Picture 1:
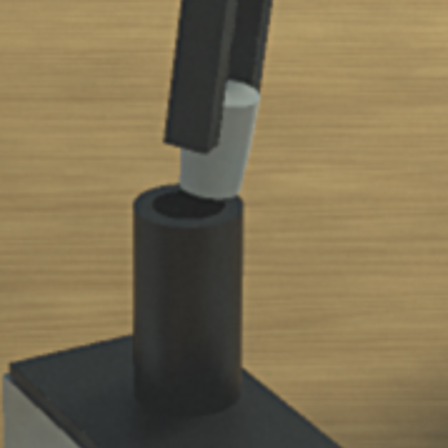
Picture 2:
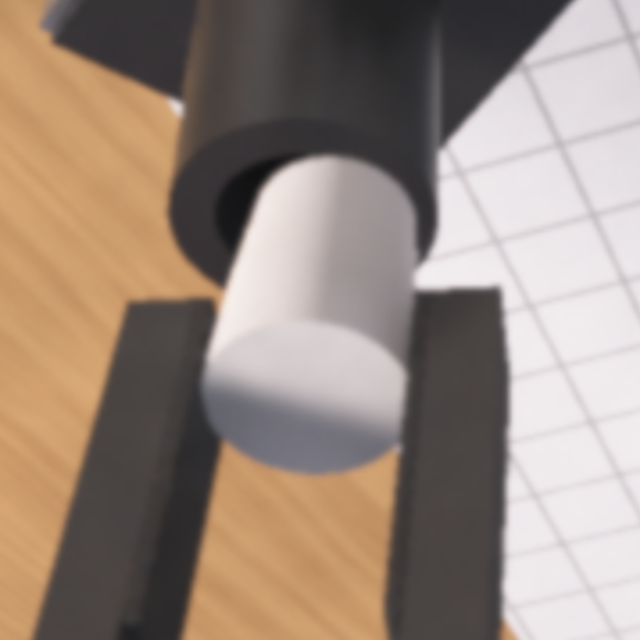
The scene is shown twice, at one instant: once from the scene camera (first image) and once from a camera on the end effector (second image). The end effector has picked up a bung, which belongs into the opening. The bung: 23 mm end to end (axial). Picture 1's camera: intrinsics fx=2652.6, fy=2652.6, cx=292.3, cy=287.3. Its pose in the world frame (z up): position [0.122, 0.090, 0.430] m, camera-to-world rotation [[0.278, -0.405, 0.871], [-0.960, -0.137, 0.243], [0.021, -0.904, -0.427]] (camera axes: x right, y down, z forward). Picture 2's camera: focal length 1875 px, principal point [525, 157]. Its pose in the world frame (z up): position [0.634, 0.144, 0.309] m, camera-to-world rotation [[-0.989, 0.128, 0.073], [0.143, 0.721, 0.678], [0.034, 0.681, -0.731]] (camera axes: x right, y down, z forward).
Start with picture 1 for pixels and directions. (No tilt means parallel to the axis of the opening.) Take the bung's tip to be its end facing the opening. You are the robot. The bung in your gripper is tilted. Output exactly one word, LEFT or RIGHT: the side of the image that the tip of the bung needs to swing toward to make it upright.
RIGHT

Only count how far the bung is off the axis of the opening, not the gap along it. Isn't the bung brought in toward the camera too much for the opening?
Yes

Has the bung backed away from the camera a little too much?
No

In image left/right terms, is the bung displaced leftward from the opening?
No

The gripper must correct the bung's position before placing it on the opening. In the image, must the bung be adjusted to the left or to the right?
To the left
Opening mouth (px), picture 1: [188, 204]
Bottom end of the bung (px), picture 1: [210, 185]
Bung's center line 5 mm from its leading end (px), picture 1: [212, 166]
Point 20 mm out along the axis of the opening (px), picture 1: [188, 126]
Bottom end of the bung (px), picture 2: [336, 220]
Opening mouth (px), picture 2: [304, 219]
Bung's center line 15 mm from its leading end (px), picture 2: [318, 331]
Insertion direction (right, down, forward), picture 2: [-0.03, -0.68, 0.73]
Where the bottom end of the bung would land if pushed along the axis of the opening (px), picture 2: [339, 162]
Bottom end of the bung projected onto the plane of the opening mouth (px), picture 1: [209, 216]
